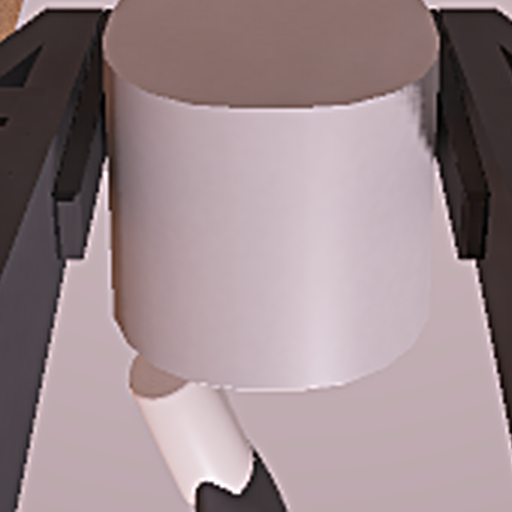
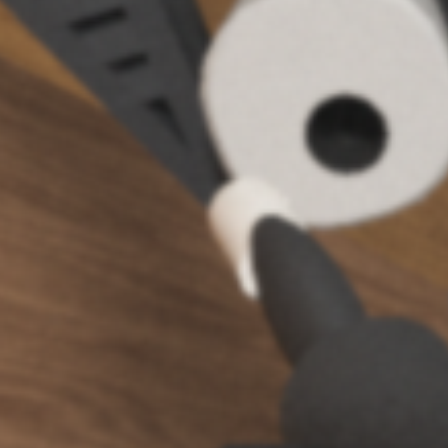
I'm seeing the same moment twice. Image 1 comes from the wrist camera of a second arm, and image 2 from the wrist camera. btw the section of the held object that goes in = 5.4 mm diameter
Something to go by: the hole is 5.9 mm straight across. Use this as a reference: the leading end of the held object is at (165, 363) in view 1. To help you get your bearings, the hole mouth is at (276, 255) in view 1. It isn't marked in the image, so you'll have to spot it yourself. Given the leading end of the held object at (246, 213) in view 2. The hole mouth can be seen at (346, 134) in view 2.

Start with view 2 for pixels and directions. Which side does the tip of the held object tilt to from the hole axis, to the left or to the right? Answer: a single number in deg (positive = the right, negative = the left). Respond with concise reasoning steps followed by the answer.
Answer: Tip at (246, 213)
30 mm back along its center line: (373, 405)
If it were straight, that would be at (179, 409)
The difference has a component of 187.1 px to the right
At about 19.18 px/mm, that's 187.1 / 19.18 = 9.8 mm
Its back end leans asin(9.8 / 30) = 19° that way, so its tip points to the left
Final answer: -19
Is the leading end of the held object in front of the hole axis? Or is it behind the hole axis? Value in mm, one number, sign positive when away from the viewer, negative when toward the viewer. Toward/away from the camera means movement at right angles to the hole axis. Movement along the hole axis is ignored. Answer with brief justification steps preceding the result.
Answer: View 2: tip at (246, 213), hole at (346, 134)
View 1: tip at (165, 363), hole at (276, 255)
Let g be the gap along the axis, d the offset away from view 2's camera, and s the offset to the right in view 2
s ≈ -5.6 mm
In view 2 it looks 6.7 mm out along the axis: 0.29 g + 0.95 d + 0.08 s = 6.7
In view 1 it looks 6.6 mm out along the axis: 0.81 g - 0.49 d - 0.33 s = 6.6
Solving: g = 8.8 mm, d = 4.8 mm
Final answer: +4.8
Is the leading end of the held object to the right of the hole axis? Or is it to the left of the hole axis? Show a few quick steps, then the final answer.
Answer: Tip at (246, 213), hole at (346, 134)
Gap along the axis ≈ 8.9 mm
Pushed straight in, it lands at (259, 174)
Its miss has a component of 73.4 px to the left
Scale that way ≈ 13.22 px/mm
Offset = 73.4 / 13.22 = 5.6 mm
Final answer: left
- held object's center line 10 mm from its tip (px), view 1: (215, 466)
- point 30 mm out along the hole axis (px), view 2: (318, 287)
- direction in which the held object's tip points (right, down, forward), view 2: [-0.35, -0.32, 0.88]
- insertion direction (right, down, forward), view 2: [-0.02, -0.32, 0.95]
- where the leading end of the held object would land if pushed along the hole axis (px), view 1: (162, 245)
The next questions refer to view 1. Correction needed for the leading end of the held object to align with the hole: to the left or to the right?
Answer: right
